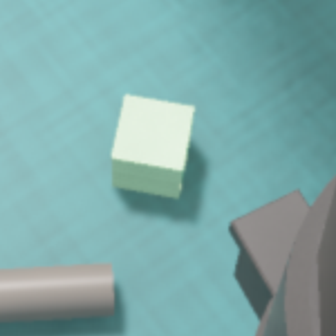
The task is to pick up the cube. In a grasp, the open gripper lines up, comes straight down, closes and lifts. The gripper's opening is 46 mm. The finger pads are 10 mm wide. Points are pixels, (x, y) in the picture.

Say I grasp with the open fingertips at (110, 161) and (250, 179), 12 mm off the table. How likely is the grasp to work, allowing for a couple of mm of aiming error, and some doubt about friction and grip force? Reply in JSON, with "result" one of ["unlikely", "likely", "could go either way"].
{"result": "could go either way"}
